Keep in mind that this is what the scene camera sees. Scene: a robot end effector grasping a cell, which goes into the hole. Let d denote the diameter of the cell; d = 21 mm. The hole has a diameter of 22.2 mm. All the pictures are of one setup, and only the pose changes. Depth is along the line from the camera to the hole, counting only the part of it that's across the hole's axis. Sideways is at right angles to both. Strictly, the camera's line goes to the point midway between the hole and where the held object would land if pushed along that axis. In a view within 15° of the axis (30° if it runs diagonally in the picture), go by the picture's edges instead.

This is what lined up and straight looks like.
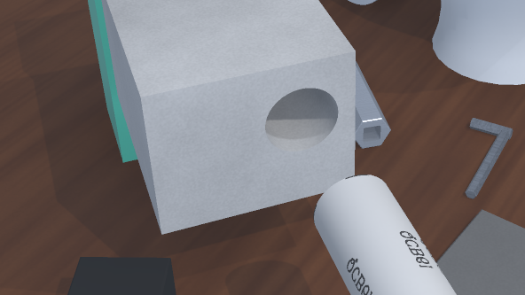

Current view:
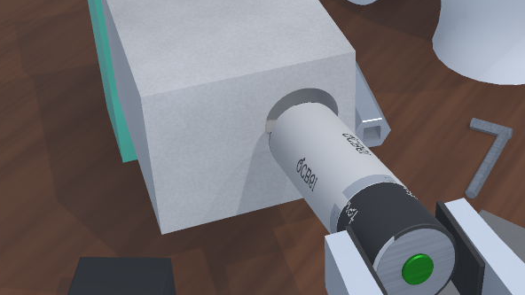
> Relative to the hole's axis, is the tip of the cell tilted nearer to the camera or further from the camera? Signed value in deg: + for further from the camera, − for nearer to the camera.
+10
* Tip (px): (304, 136)

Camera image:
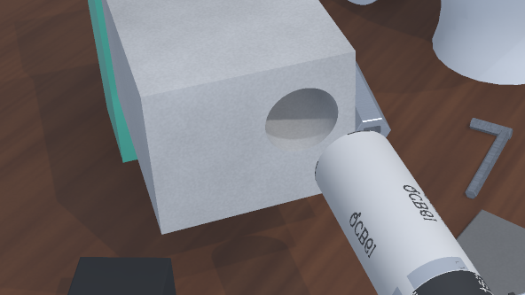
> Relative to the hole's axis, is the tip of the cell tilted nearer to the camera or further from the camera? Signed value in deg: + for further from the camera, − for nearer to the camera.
-1
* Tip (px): (353, 163)

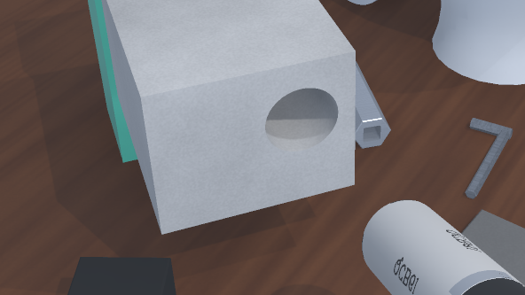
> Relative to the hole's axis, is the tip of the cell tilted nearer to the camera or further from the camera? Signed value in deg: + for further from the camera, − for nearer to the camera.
+22
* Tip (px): (401, 240)

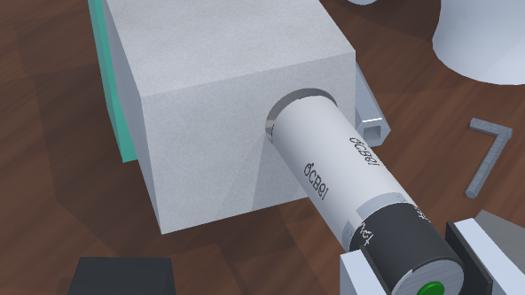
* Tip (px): (304, 125)

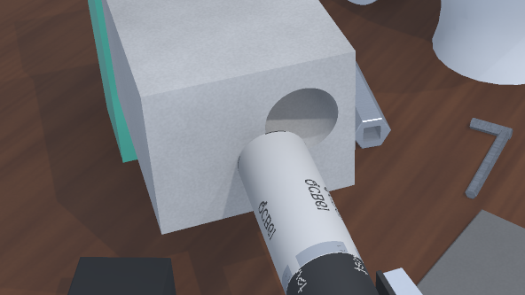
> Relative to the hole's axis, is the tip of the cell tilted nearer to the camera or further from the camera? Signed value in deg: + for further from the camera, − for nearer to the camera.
-1
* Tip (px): (272, 158)

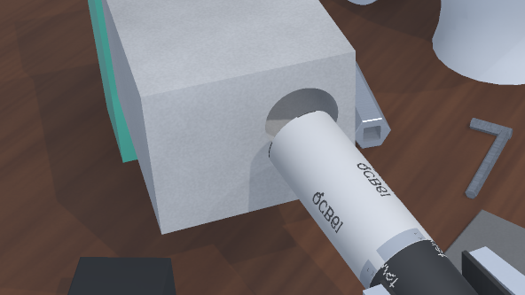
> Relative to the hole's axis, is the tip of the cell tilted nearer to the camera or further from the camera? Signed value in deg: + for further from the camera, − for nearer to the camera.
-15
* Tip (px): (300, 138)

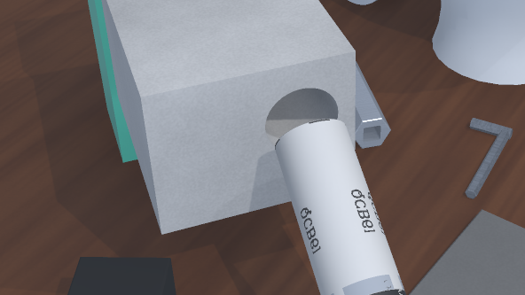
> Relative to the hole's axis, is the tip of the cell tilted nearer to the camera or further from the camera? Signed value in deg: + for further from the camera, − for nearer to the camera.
-24
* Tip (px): (310, 136)
